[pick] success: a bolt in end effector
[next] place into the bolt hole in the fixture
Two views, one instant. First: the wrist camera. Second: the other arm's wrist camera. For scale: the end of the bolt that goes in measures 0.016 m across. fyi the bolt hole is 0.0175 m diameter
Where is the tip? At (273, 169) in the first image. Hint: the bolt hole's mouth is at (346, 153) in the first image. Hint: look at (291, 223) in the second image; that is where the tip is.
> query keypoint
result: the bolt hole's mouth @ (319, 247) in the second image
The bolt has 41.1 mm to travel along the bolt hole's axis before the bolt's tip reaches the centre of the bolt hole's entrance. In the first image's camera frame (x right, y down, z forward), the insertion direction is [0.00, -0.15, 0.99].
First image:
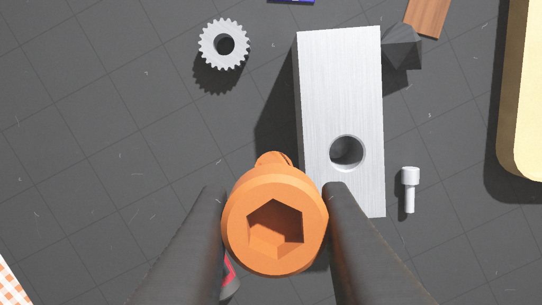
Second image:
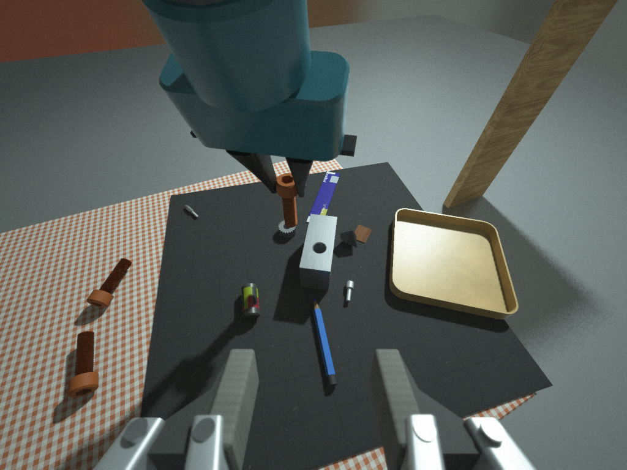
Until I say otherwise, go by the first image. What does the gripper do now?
Shift the bolt 37 mm to the right. Then guide it straight in.
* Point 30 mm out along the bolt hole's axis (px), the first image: (360, 163)
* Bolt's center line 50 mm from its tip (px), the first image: (274, 205)
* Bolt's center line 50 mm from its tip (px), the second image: (288, 193)
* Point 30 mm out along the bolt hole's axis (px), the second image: (320, 233)
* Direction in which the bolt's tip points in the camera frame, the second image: [-0.01, 0.63, 0.78]
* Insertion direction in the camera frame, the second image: [-0.01, 0.63, 0.78]
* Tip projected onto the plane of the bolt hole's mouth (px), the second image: (292, 243)
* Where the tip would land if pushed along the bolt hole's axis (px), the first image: (273, 154)
